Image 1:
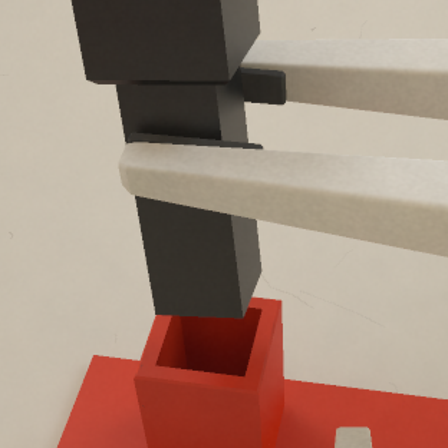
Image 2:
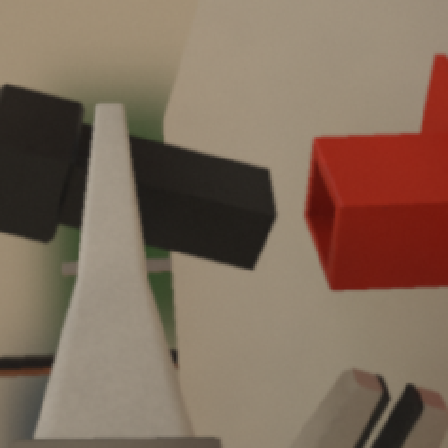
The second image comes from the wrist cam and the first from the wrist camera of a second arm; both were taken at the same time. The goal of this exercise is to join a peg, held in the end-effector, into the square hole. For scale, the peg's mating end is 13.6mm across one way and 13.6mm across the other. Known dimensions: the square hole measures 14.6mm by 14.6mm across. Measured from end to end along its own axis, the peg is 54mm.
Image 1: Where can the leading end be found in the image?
[210, 292]
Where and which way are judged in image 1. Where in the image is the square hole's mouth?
[210, 336]
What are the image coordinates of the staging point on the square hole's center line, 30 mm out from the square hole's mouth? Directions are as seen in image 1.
[195, 202]
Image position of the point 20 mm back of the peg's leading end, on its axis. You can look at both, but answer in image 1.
[194, 176]
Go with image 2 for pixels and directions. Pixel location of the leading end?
[261, 219]
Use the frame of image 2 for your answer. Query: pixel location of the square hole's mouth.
[320, 211]
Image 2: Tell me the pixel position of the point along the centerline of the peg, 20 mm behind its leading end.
[159, 194]
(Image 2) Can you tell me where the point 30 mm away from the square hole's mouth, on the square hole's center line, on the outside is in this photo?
[163, 217]
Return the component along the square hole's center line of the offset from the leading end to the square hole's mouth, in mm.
11.4 mm
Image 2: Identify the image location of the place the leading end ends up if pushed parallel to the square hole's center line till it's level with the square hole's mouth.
[321, 216]
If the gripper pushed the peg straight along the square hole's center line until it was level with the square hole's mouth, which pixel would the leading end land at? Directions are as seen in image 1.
[215, 339]
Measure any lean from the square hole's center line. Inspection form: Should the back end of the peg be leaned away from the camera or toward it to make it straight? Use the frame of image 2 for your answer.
The back end should be leaned 5° away from the camera.
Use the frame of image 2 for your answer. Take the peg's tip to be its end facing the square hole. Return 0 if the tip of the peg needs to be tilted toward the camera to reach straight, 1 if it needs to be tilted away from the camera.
0
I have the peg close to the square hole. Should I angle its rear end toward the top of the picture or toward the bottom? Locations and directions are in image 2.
Bottom
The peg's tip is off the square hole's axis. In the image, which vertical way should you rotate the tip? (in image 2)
Up
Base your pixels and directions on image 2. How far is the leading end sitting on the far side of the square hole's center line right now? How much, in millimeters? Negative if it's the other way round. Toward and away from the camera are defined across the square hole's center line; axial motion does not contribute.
-0.4
